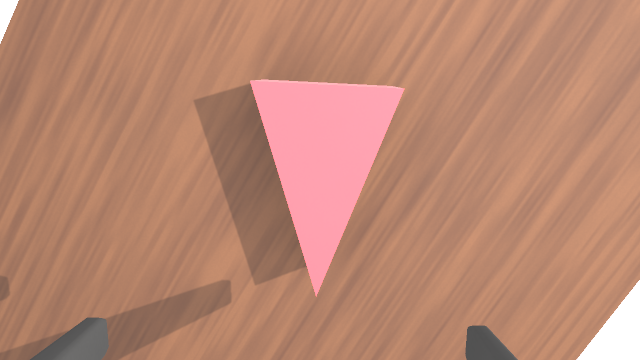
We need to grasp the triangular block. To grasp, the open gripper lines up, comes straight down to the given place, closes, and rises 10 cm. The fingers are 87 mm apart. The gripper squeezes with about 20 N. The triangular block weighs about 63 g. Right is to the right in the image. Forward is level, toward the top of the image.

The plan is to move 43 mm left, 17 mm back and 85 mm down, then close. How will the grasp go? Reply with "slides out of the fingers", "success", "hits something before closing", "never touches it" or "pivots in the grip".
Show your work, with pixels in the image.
Open fingertips: (99, 264) and (306, 268)
Their height above the table: 11 mm
Way in: a finger hits the triangular block at (312, 282).
Answer: hits something before closing

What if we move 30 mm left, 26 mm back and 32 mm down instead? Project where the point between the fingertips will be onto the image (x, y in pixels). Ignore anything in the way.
(202, 357)

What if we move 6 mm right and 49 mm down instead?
(317, 262)
